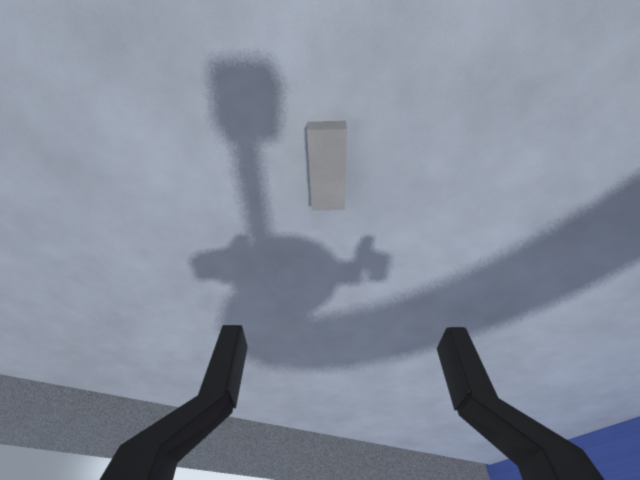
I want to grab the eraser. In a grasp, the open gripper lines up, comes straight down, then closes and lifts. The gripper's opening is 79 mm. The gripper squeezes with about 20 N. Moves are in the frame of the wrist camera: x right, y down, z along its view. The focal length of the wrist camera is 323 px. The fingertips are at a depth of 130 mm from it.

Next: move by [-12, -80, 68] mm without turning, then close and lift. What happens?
It's held firmly, and lifts cleanly.

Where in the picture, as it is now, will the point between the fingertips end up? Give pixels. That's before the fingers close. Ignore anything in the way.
[316, 173]

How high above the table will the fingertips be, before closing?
6 mm

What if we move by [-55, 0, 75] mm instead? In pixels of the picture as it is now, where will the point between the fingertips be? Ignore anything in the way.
[248, 301]

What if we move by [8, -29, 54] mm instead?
[349, 258]

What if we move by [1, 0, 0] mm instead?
[346, 337]

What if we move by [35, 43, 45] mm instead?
[401, 392]

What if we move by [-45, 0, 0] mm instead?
[231, 337]

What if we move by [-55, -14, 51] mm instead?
[238, 284]

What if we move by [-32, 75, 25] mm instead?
[271, 478]

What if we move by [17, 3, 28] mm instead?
[373, 325]
